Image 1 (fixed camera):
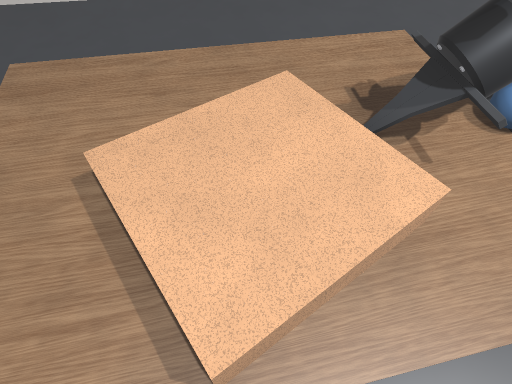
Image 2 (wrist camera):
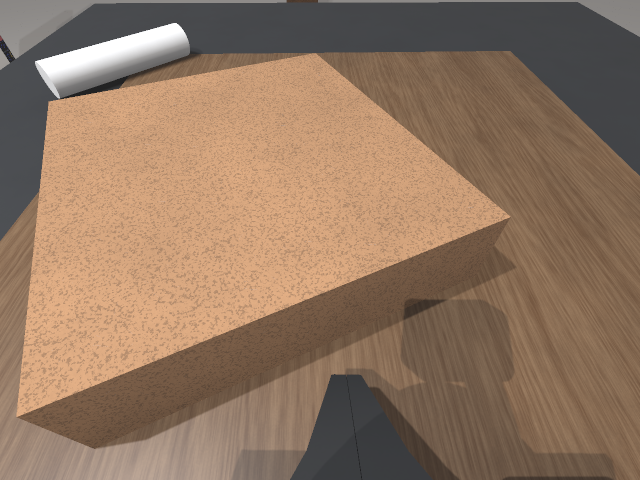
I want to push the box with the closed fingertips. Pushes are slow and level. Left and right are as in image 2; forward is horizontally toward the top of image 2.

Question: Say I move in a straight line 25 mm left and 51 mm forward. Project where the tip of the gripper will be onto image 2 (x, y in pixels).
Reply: [288, 272]

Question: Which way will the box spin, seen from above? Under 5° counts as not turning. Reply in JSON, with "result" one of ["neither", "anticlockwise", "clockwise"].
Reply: {"result": "neither"}

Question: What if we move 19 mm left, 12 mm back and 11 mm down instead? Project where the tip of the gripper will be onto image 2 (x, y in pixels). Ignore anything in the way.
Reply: [297, 418]
